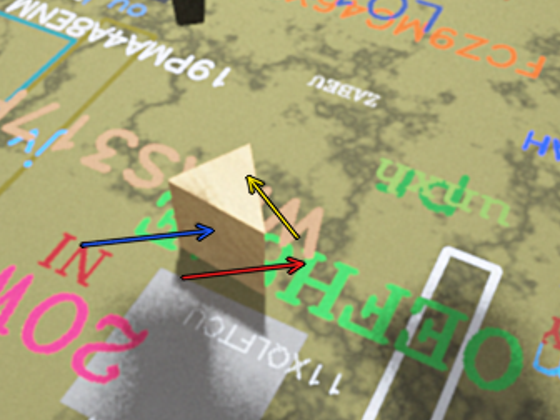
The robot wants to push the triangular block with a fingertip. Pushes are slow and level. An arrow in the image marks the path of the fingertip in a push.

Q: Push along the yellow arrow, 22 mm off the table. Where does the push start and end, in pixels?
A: From (297, 237) to (248, 177)

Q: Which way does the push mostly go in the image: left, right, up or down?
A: up

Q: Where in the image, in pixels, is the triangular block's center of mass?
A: (229, 219)

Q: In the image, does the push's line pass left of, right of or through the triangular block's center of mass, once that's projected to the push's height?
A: Right of it

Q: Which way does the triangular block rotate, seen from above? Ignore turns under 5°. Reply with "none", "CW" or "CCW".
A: CCW
